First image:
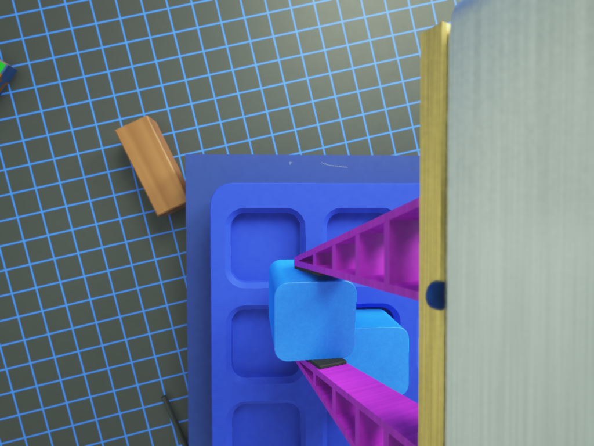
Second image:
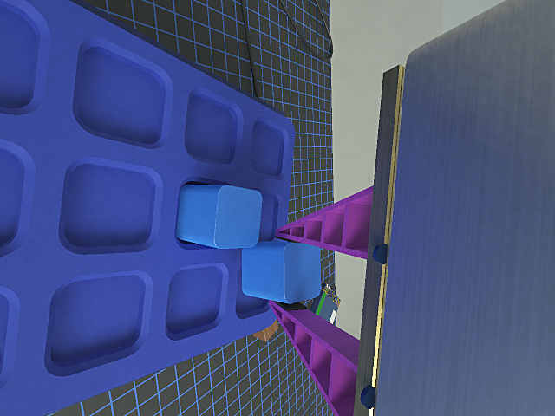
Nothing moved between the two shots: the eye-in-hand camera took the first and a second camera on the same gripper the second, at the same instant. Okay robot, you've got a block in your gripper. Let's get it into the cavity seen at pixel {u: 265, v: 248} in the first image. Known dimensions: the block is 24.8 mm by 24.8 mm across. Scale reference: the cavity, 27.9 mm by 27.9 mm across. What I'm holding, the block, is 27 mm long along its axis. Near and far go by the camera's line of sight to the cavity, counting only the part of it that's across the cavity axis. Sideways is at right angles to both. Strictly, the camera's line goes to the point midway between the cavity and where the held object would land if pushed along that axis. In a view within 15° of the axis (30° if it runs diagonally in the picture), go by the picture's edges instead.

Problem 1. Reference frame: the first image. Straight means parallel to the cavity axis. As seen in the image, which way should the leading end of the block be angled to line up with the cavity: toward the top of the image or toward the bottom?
bottom
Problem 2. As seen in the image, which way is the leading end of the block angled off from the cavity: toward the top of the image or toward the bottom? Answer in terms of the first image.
top
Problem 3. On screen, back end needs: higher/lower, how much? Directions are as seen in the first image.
Higher, 8°
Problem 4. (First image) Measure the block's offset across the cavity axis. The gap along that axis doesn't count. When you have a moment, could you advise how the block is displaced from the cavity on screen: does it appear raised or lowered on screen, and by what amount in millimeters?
Lowered, 15 mm
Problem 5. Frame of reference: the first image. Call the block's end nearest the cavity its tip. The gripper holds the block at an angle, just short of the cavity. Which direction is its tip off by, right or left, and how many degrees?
Left, 5 degrees
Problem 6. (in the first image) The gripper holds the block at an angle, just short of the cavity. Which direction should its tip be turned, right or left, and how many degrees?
Right, 5 degrees
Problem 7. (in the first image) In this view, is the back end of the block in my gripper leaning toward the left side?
No
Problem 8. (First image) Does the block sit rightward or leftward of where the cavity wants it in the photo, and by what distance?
Rightward, 14 mm
